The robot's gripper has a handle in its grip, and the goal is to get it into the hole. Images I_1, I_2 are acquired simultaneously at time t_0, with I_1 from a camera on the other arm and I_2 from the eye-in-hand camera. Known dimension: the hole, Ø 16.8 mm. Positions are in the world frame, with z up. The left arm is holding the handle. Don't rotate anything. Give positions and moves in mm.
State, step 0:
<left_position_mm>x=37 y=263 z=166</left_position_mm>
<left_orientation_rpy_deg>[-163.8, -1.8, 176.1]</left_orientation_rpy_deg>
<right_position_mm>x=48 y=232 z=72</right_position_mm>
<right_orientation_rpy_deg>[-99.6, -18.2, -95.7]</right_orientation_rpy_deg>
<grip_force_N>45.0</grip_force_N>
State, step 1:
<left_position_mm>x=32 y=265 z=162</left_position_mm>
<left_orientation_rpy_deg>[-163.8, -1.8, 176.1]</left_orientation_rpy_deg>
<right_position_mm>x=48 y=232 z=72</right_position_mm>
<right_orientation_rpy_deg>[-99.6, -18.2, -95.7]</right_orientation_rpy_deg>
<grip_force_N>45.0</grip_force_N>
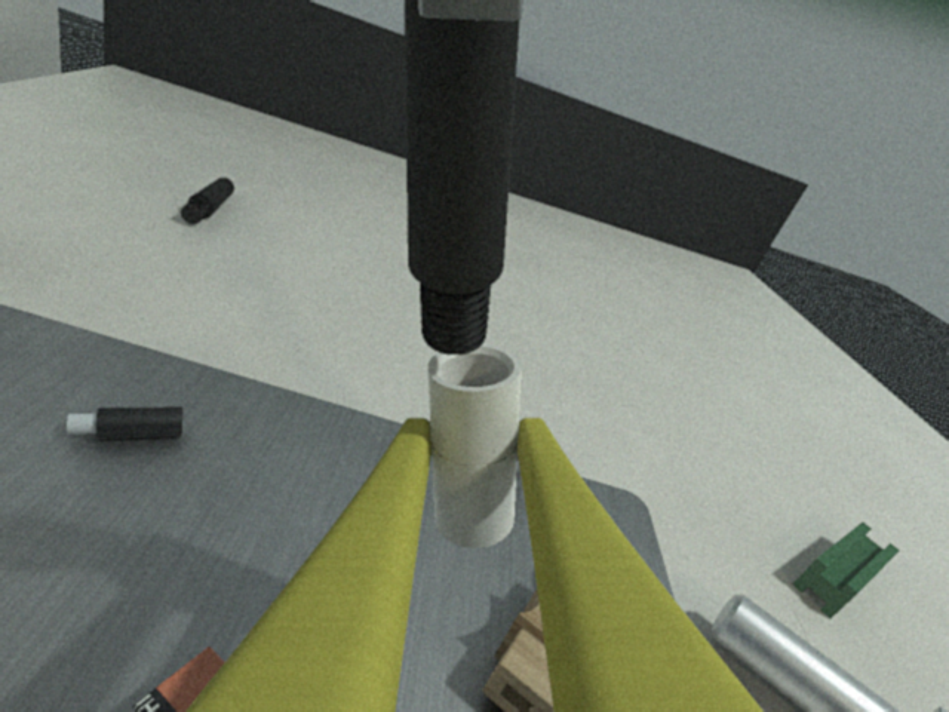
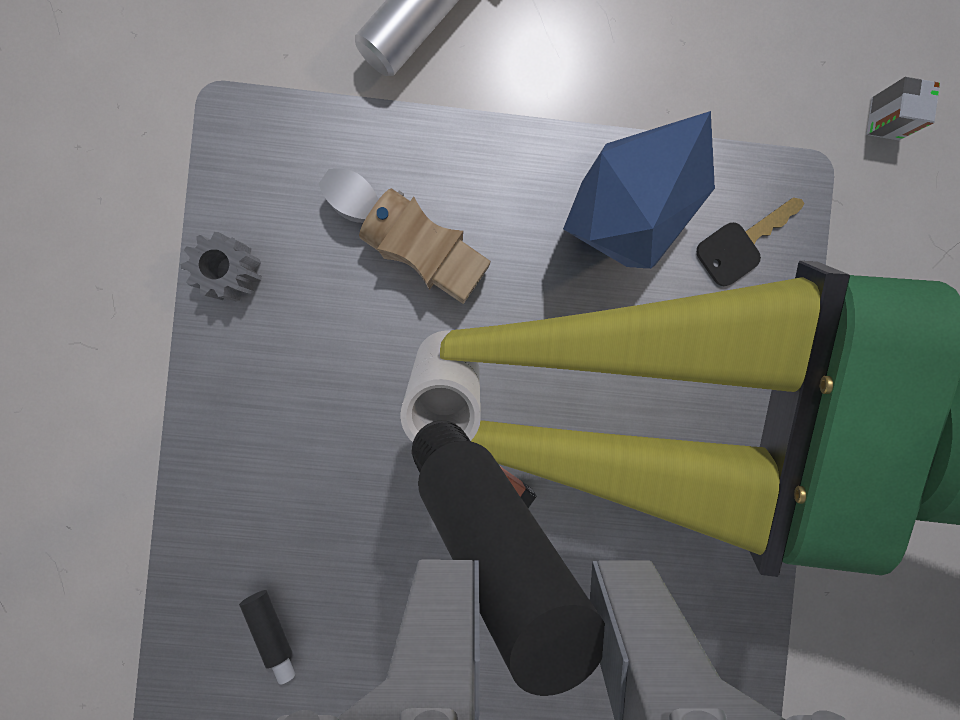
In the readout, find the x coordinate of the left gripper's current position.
32 mm

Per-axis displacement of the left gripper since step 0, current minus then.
x=-5 y=2 z=-4
